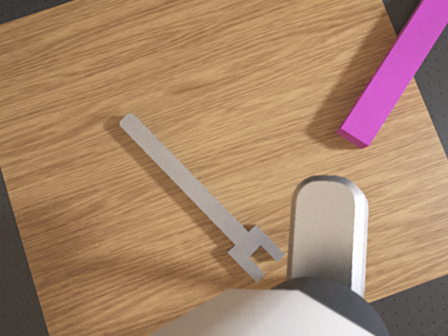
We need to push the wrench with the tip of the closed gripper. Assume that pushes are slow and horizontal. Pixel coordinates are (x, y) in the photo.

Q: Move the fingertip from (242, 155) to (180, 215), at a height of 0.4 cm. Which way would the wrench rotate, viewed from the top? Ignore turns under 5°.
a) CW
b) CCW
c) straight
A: b
